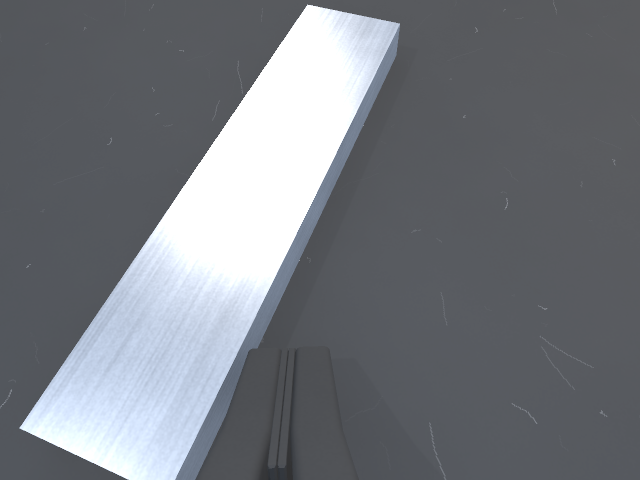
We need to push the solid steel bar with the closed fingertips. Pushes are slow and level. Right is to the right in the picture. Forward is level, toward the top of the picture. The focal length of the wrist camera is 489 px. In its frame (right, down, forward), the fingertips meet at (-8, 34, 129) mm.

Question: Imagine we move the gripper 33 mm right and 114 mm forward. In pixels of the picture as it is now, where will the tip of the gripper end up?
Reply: (383, 81)

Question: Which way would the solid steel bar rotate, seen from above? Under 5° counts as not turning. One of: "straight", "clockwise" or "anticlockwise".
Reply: straight

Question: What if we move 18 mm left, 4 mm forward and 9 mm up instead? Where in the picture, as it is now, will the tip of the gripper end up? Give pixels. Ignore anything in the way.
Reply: (217, 343)

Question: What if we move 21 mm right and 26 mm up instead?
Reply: (375, 332)
